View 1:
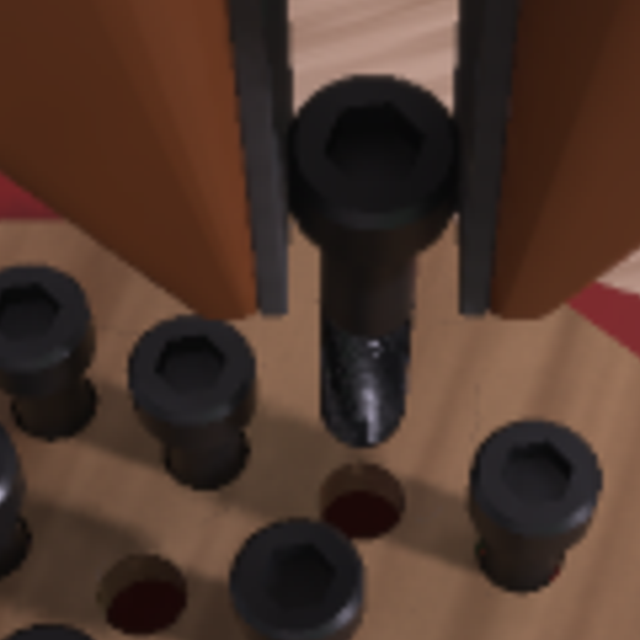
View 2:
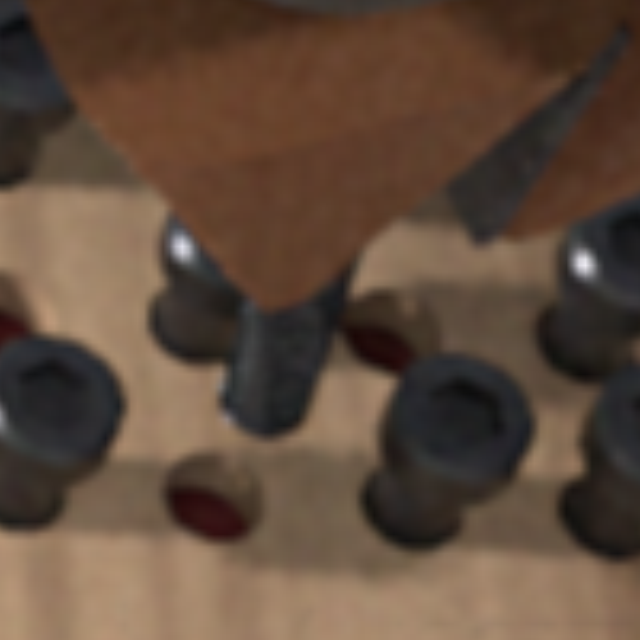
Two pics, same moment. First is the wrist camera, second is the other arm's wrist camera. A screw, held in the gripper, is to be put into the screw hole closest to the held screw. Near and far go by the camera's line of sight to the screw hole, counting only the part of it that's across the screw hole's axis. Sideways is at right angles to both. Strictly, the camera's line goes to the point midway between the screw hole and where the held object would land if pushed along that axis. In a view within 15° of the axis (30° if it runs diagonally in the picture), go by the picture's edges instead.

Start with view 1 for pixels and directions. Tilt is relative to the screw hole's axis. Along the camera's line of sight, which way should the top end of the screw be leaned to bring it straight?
Away from the camera
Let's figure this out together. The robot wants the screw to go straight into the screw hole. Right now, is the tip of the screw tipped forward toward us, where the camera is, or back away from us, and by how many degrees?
Back away from us, 6 degrees.
